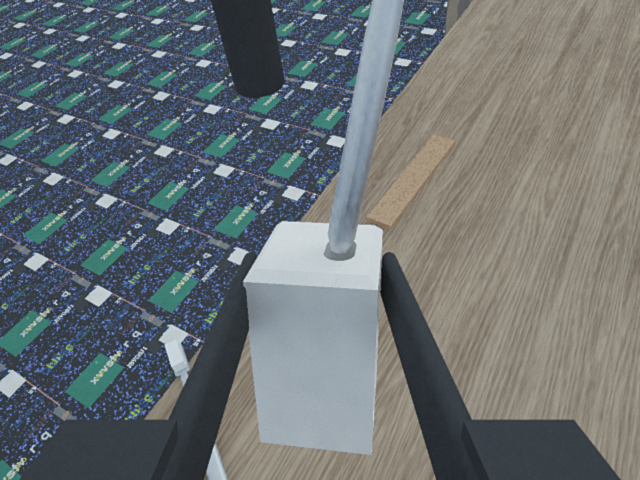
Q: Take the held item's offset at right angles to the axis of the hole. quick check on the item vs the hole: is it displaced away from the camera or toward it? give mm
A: toward the camera, 3.0 mm

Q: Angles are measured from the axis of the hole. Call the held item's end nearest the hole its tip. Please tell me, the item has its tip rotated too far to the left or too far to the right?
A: Too far to the left.

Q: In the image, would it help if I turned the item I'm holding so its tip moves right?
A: Yes

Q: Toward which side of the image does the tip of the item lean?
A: Left

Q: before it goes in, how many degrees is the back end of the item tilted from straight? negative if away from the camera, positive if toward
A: -4.2°

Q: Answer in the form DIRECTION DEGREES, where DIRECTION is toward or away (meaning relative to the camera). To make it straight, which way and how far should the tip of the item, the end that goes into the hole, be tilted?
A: away 4.2

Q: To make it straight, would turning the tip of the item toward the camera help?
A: No
